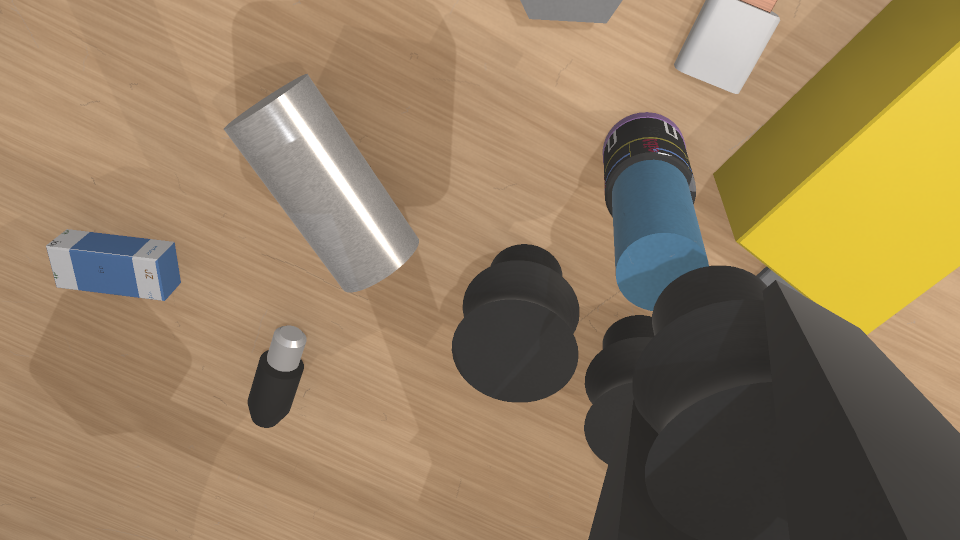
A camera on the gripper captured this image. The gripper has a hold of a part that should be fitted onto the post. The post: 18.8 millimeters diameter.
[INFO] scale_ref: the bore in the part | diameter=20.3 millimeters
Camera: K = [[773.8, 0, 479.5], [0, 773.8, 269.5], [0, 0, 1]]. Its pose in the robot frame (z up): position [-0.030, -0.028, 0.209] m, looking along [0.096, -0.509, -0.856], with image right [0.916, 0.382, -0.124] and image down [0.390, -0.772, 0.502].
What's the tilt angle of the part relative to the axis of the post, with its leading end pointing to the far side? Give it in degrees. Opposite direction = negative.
-2
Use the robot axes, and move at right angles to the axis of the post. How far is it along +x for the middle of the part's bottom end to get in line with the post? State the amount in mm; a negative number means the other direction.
-9
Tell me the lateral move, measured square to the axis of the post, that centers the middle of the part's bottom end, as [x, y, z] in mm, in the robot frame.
[-9.1, -1.4, 0.0]
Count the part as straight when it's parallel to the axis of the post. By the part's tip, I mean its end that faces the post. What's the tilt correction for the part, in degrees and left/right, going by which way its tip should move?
2° right
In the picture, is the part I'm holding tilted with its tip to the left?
Yes
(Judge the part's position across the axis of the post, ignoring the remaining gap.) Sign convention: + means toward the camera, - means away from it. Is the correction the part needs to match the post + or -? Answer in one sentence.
The correction is +.
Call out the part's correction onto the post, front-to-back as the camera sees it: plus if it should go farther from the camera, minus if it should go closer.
-5 mm
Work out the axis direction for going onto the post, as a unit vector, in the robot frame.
[0.00, 0.00, -1.00]
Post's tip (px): x=662, y=273
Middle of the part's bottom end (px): x=712, y=315
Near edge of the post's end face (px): x=653, y=233
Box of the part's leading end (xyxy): [652, 264, 774, 363]
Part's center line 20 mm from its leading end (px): x=733, y=382
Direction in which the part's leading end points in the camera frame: [0.08, -0.52, 0.85]
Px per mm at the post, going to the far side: 4.2
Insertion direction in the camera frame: [0.12, -0.50, 0.86]
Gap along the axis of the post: 11 mm
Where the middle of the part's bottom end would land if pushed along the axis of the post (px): x=705, y=285
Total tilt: 3°
